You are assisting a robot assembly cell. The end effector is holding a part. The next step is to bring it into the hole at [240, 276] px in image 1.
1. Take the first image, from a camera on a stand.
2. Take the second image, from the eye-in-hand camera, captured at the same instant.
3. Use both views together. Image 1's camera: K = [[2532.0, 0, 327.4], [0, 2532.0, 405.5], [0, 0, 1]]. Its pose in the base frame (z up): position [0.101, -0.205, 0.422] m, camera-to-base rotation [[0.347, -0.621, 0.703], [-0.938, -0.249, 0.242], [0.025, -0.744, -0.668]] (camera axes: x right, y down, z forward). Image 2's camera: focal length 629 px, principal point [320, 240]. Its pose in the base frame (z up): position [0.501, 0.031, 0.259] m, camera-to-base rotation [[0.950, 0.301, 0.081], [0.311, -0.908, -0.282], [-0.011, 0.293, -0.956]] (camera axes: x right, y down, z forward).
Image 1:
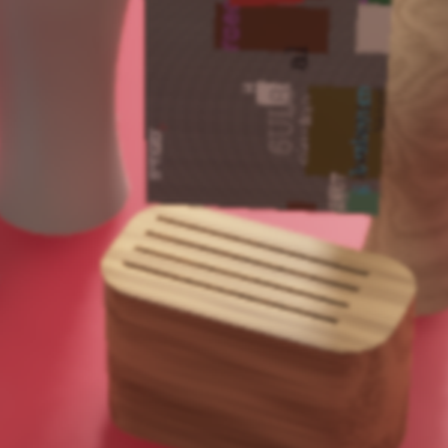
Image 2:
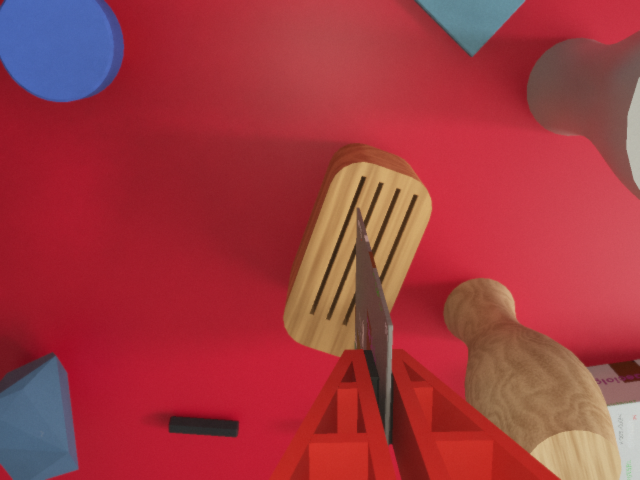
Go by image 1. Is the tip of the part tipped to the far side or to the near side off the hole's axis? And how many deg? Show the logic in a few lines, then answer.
If it were straight, the part would be seen about 52° from end-on
It's seen about 54° from end-on
Its back end leans 54 - 52 = 2° to the far side, so its tip points to the near side
Final answer: near side, 2°

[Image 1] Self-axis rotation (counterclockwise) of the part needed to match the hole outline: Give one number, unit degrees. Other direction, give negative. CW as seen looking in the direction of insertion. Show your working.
Across its tip, its midline runs from [150, 204] to [372, 215]
Matched to the hole, that would run from [160, 182] to [365, 237]
So it's rolled about 20° counterclockwise
Final answer: -20

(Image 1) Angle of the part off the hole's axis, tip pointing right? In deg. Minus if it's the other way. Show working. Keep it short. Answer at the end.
Tip at [261, 209]
50 mm back along its center line: [266, 24]
If it were straight, that would be at [263, 26]
The difference has a component of 3.3 px right
At about 4.6 px/mm, that's 3.3 / 4.6 = 0.7 mm
Its back end leans asin(0.7 / 50) = 1° that way, so its tip points left
Final answer: -1

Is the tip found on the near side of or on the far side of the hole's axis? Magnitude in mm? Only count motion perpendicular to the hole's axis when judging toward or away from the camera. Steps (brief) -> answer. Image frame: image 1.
Image 1: tip at [261, 209], hole at [240, 276]
Image 2: tip at [356, 286], hole at [353, 253]
Let g be the gap along the axis, d the offset away from image 1's camera, and s the offset to the right in image 1
s ≈ 5.0 mm
In image 1 it looks 15.3 mm out along the axis: 0.78 g + 0.63 d = 15.3
In image 2 it looks -0.4 mm across the axis (right is positive): 1.0 d - 0.08 s = -0.4
Solving: g = 19.6 mm, d = 0.0 mm
Final answer: 0.0 mm
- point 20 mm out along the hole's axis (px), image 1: [240, 208]
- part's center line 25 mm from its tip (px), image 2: [362, 319]
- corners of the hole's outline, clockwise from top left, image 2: [378, 184], [382, 185], [330, 318], [326, 317]
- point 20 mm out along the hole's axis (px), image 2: [356, 272]
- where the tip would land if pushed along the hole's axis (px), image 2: [354, 266]
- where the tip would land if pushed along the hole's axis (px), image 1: [261, 276]
